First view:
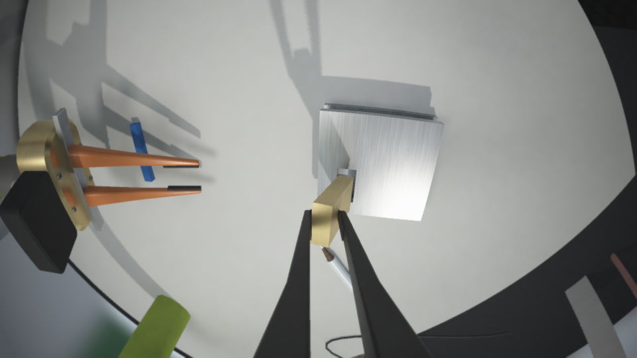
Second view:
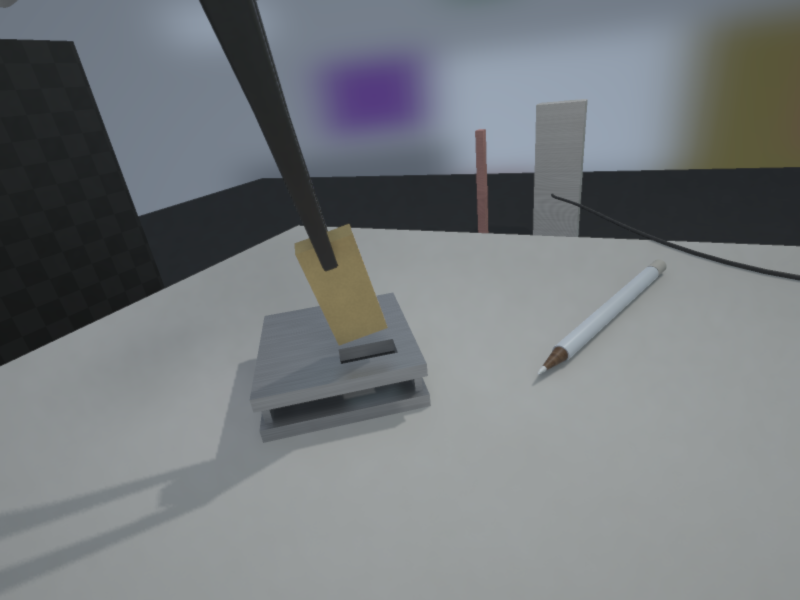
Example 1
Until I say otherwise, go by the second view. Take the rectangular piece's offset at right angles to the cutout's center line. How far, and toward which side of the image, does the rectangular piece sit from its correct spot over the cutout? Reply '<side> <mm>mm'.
left 1.0mm
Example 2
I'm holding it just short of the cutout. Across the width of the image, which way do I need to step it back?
To the right.
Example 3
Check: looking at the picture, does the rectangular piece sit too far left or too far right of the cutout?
Too far left
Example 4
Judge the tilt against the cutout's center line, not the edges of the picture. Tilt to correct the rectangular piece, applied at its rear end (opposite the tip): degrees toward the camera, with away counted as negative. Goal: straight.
-10°
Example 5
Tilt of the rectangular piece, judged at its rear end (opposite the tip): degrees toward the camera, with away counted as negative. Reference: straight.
10°
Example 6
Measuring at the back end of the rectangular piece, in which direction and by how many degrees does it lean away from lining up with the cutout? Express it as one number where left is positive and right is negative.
+11°
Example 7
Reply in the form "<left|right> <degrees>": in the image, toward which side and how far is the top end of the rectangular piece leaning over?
left 11
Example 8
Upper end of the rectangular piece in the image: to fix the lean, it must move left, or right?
right
